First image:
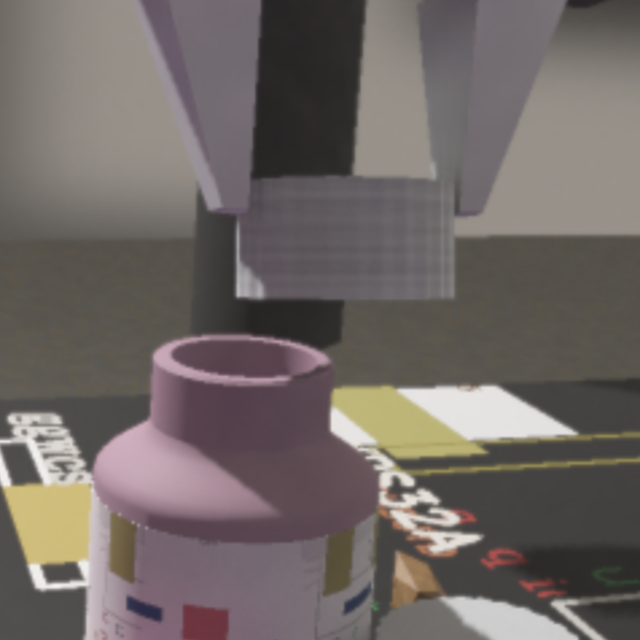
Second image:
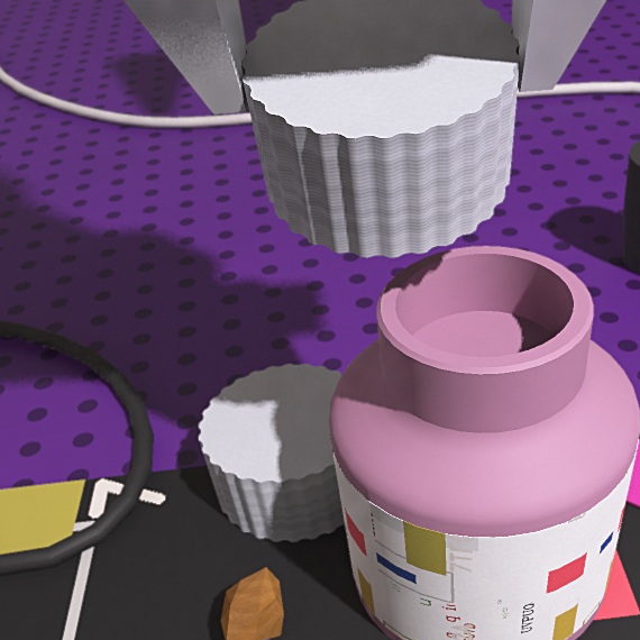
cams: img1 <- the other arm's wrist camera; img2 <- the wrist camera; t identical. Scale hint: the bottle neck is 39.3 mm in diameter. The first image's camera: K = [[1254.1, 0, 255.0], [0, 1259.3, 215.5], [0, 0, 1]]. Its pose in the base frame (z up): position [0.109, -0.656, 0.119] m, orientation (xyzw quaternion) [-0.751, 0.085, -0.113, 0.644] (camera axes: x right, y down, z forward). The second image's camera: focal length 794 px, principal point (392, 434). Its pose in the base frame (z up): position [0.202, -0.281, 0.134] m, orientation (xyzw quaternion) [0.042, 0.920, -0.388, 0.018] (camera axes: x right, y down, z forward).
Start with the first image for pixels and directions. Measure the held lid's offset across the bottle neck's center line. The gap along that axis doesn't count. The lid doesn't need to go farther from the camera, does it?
Yes, it does.
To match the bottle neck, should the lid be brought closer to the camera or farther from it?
Farther
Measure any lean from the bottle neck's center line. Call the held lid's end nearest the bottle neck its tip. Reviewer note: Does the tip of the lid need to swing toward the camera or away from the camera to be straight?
The tip needs to swing 10.8° away from the camera.
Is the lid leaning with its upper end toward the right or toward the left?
Its upper end is leaning toward the left.
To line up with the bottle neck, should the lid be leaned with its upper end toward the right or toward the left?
Its upper end should be leaned toward the right.
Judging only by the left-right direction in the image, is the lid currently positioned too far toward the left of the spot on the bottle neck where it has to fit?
No
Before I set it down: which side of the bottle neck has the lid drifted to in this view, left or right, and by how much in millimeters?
Right, 20.3 millimeters
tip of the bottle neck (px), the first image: (244, 357)
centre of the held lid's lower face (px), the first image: (344, 297)
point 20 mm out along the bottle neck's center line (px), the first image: (249, 266)
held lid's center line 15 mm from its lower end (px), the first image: (344, 223)
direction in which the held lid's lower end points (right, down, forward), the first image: [0.00, 1.00, -0.05]
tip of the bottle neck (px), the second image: (483, 301)
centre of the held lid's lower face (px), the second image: (387, 172)
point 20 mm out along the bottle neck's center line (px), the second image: (485, 200)
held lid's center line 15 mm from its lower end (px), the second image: (382, 98)
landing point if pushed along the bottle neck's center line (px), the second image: (393, 255)
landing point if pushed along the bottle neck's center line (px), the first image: (338, 379)
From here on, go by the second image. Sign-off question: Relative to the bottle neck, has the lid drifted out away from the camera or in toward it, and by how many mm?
Out away from the camera, 17.0 mm
